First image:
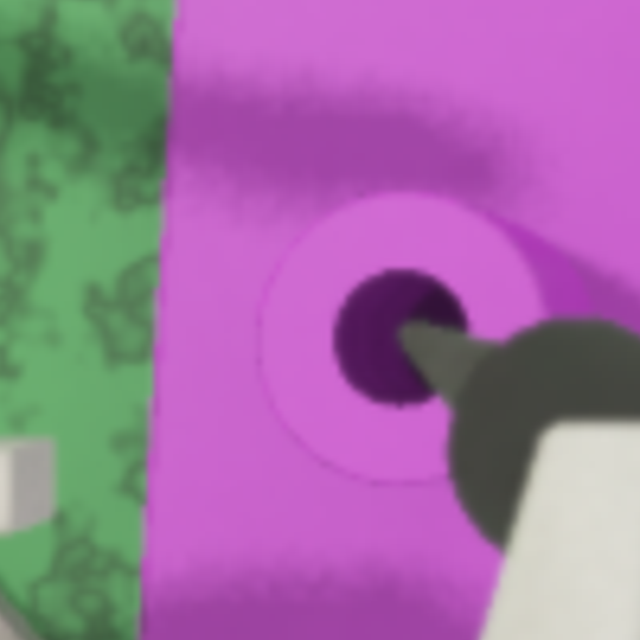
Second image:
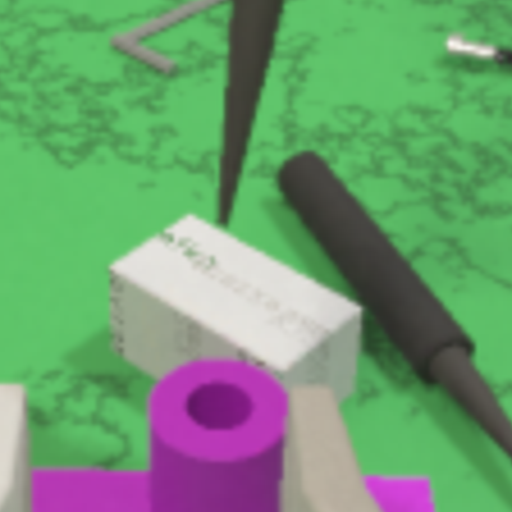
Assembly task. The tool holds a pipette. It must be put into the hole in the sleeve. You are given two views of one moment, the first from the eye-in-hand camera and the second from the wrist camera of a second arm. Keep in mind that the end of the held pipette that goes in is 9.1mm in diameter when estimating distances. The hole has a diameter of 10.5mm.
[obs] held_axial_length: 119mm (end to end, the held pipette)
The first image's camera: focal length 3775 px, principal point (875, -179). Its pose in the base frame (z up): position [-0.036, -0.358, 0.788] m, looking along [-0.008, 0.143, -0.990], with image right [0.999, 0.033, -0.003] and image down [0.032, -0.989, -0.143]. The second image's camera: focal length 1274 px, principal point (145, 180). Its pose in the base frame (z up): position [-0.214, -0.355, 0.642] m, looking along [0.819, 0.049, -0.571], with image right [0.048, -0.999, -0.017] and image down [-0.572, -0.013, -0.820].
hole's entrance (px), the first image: (401, 337)
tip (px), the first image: (413, 335)
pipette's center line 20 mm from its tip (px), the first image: (478, 379)
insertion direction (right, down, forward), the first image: [0.00, 0.14, 0.99]
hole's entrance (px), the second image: (219, 405)
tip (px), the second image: (222, 225)
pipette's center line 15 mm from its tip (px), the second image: (238, 124)
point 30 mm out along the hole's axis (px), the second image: (222, 252)
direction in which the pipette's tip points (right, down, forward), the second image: [-0.13, 0.95, 0.27]
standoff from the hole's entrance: 31.2 mm
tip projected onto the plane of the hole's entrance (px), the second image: (218, 384)
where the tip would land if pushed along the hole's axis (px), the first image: (464, 338)
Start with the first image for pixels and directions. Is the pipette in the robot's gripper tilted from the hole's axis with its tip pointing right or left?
left
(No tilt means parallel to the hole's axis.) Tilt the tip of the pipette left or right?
Right
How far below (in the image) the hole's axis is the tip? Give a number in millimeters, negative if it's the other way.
0.0
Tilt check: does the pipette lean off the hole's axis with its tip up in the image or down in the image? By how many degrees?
8 degrees up
